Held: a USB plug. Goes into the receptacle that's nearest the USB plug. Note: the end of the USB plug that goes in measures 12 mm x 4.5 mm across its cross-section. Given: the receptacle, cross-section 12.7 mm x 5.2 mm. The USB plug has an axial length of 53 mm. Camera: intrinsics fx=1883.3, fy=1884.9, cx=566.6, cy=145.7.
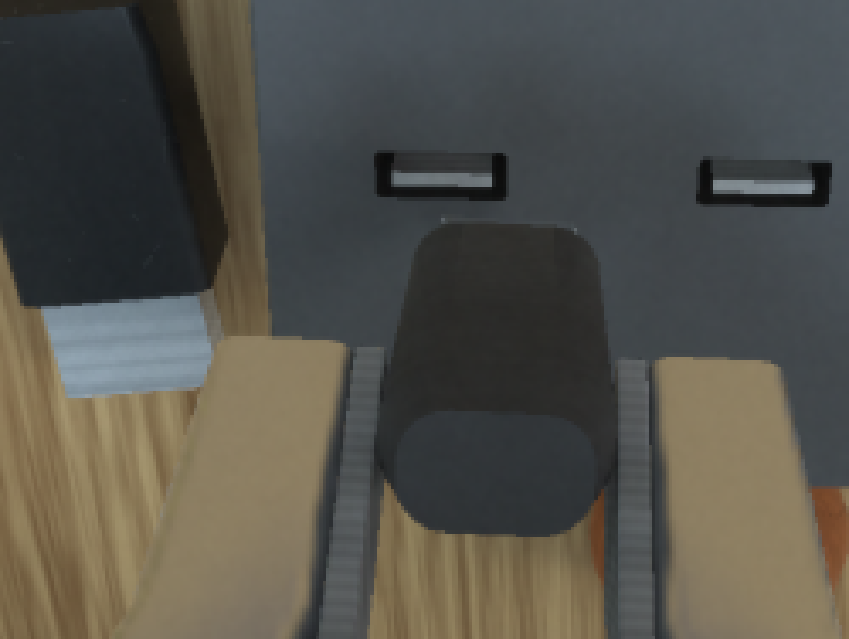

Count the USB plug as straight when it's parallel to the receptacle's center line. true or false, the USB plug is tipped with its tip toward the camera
false
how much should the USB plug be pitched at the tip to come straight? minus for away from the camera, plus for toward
+16°
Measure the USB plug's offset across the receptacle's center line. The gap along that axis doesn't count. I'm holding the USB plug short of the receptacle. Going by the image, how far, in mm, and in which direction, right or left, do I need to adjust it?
7 mm, left
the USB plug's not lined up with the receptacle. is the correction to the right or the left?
to the left
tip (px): (507, 242)
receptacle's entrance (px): (441, 175)
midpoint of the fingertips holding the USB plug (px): (499, 405)
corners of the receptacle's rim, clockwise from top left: (373, 150), (507, 153), (507, 200), (375, 197)
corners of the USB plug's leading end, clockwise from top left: (442, 214), (574, 221), (571, 269), (440, 262)
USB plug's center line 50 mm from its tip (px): (496, 456)
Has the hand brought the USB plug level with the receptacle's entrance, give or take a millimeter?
no
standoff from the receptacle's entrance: 0.010 m
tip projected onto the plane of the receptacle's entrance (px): (511, 184)
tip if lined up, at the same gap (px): (433, 233)
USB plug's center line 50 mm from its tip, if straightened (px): (480, 634)
